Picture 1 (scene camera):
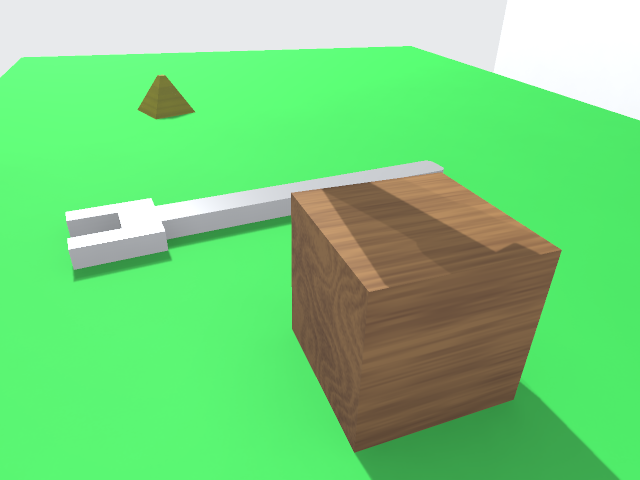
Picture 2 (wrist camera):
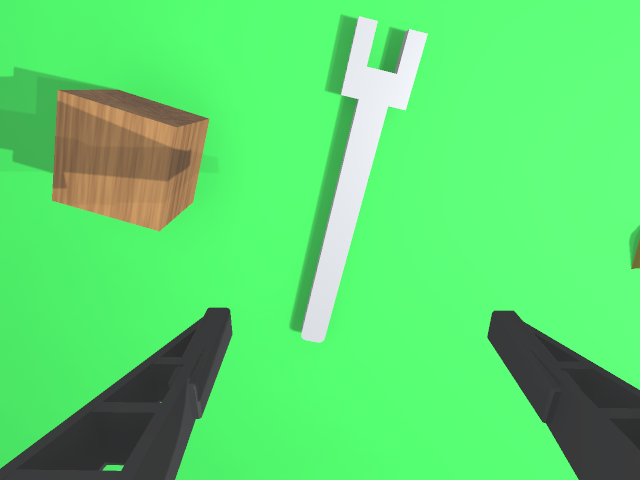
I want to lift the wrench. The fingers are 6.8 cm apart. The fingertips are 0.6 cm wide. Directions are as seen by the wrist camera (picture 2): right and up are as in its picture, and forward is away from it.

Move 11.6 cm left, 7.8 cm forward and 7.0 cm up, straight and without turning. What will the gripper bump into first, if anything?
The wooden cube
